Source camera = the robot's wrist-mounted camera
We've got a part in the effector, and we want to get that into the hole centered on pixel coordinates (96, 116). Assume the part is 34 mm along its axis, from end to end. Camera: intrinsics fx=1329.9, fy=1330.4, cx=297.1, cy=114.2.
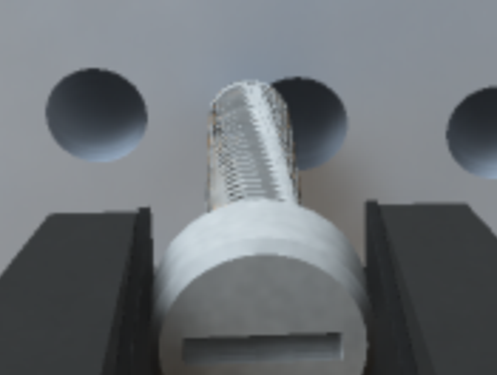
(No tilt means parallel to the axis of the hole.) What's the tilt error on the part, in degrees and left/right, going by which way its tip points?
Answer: 2° left
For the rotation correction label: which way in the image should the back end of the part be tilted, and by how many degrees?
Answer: Left, 2°
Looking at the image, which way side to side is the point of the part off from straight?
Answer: Left
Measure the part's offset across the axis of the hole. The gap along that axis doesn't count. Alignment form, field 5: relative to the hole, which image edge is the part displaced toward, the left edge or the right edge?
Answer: Right edge
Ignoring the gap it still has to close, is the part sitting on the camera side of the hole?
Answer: Yes
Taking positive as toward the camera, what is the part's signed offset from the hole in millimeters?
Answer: +2.7 mm
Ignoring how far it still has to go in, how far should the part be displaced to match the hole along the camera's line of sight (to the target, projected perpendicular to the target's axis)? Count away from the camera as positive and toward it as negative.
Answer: +2.7 mm
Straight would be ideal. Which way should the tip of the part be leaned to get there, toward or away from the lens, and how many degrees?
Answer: Toward the lens, 4°
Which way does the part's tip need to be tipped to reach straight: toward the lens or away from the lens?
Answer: Toward the lens, by 4°.
